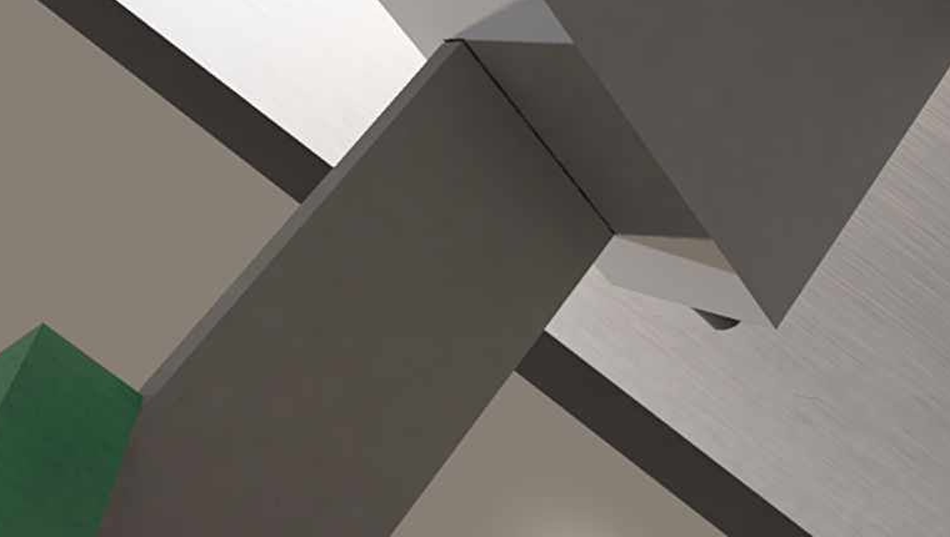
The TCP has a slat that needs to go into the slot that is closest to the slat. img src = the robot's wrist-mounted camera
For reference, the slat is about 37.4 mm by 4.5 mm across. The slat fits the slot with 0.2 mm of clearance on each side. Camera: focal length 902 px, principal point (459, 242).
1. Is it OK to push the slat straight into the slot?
Yes. It's lined up and straight, so guide it straight in.
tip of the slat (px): (534, 144)
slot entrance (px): (535, 143)
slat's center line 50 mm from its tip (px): (294, 442)
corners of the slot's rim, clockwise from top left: (442, 39), (463, 37), (617, 235), (595, 230)
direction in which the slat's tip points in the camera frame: [0.60, -0.75, 0.26]
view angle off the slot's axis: 67°
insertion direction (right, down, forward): [0.60, -0.75, 0.26]
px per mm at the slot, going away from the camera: 2.9
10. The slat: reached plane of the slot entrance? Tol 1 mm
yes
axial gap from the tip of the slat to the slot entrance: 0 mm
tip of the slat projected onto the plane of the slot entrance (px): (534, 143)
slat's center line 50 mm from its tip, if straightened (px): (294, 441)
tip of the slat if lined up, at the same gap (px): (534, 144)
